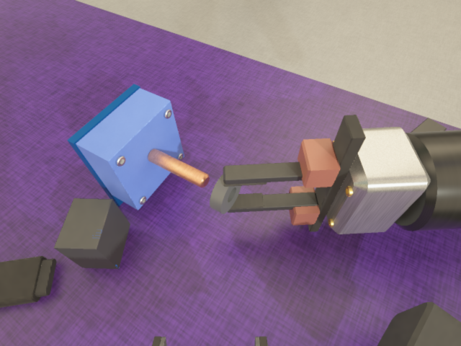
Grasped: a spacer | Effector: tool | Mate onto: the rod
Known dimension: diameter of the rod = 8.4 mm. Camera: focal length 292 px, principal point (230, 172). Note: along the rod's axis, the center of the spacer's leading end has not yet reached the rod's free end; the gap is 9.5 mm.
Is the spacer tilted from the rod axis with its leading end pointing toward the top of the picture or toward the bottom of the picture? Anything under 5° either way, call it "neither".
neither
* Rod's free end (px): (206, 181)
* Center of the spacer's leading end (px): (220, 189)
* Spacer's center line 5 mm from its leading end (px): (228, 193)
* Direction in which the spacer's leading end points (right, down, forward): [-0.86, -0.40, 0.32]
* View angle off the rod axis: 68°
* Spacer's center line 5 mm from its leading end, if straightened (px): (228, 193)
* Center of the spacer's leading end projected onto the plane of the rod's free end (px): (206, 182)
